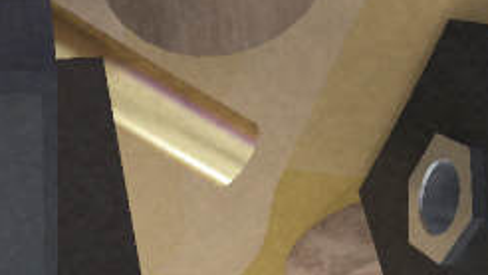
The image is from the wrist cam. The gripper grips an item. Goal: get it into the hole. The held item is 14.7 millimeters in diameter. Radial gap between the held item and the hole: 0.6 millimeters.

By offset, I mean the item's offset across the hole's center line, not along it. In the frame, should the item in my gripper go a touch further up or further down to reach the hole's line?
down
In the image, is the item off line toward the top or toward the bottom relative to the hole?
Toward the top
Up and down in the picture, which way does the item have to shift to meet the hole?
Down
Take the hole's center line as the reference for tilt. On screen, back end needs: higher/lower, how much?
Lower, 21°
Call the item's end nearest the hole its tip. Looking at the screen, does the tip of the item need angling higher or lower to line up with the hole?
Higher
